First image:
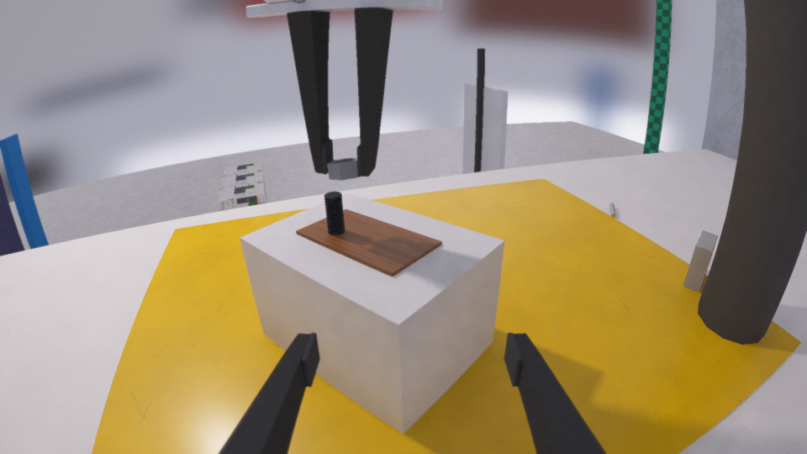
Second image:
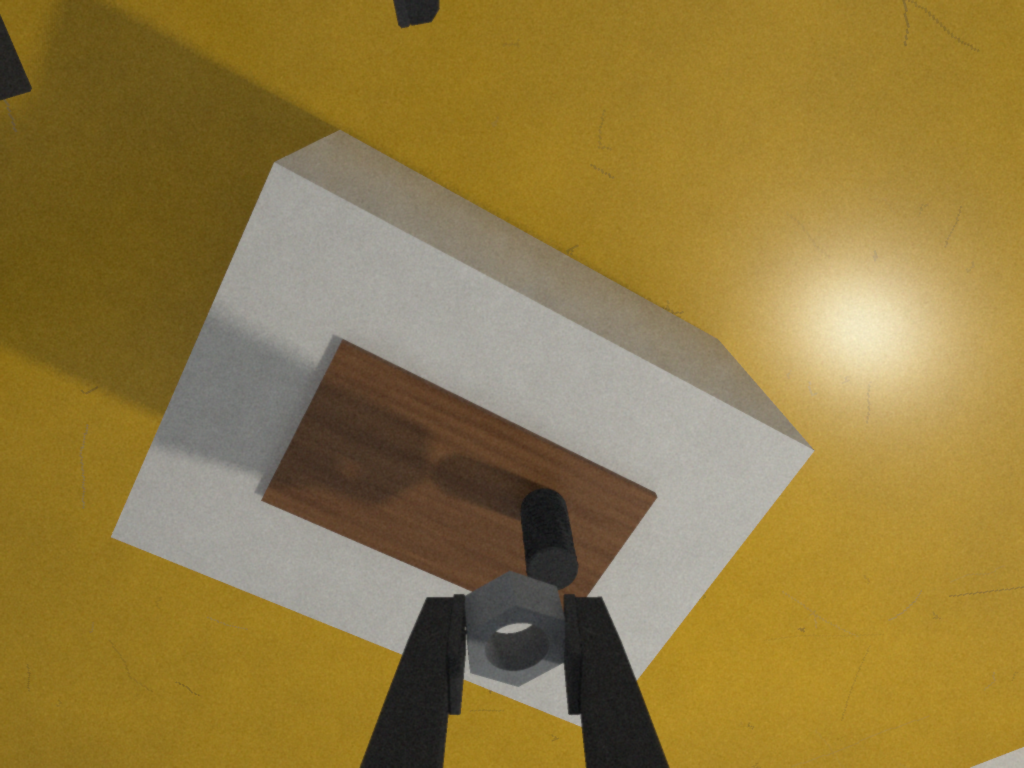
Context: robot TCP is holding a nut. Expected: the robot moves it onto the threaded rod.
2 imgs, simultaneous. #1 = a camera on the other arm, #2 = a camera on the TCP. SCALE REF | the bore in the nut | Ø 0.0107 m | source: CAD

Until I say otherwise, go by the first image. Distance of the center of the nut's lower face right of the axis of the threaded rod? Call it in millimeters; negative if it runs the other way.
7.9
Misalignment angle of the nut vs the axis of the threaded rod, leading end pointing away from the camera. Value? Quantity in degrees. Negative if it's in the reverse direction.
-7
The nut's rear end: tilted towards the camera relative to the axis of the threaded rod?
No
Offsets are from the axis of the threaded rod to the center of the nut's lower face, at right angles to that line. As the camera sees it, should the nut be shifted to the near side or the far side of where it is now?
the far side
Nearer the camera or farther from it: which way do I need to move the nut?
Farther from it.
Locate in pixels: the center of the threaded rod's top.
[332, 194]
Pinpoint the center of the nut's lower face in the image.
[346, 176]
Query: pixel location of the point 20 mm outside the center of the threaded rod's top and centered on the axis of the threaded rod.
[329, 158]
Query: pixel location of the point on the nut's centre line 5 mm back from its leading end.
[345, 167]
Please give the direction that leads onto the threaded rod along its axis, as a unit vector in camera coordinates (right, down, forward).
[0.01, 0.90, 0.43]
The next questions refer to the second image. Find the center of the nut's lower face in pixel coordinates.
[510, 610]
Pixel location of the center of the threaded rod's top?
[552, 570]
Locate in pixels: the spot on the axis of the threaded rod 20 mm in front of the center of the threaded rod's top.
[563, 644]
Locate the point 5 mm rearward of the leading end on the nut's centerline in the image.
[514, 631]
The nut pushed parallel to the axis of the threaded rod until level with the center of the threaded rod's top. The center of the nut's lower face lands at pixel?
[508, 576]
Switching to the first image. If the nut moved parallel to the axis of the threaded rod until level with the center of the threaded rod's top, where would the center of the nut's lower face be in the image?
[347, 194]
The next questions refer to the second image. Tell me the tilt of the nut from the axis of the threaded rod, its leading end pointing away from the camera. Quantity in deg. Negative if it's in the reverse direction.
-6
